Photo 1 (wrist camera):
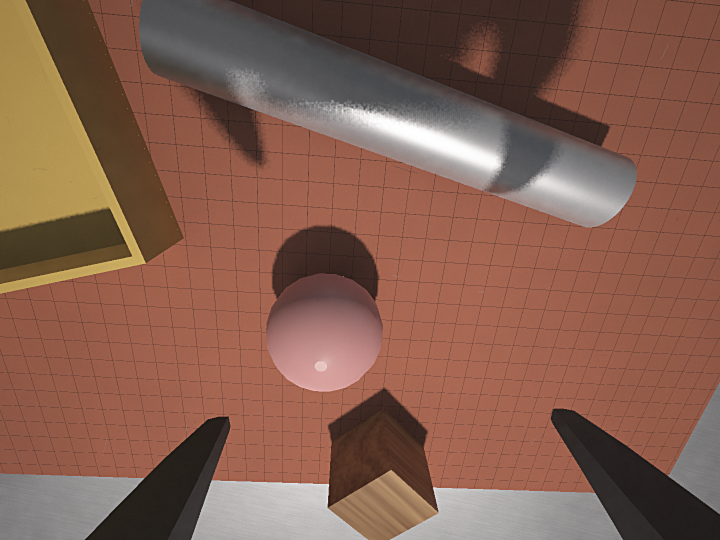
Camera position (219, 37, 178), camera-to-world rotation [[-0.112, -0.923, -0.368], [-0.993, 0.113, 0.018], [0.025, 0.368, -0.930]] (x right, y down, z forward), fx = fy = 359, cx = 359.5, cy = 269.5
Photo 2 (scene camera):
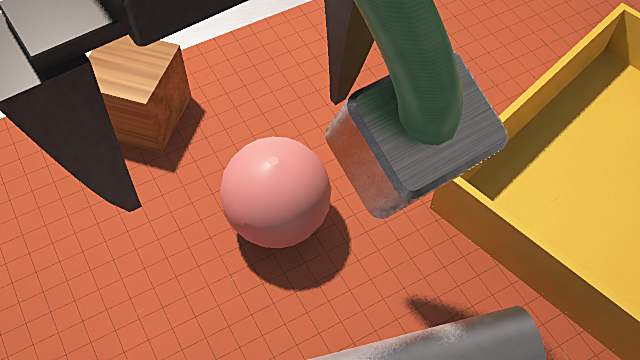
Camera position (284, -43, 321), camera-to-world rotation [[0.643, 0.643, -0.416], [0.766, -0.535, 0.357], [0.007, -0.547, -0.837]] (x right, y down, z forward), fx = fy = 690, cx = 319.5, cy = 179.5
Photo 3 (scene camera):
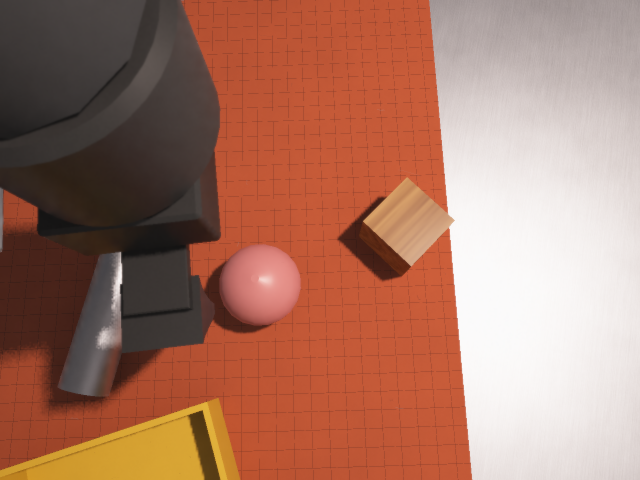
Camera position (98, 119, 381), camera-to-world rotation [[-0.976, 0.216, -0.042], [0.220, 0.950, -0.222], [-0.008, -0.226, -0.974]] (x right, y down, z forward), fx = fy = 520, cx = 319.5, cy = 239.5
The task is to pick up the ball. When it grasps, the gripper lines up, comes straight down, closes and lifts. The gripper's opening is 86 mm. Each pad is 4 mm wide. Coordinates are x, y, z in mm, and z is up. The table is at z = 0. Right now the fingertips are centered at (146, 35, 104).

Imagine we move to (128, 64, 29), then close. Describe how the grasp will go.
It's held firmly, and lifts cleanly.

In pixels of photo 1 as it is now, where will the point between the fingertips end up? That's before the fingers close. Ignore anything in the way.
(319, 336)
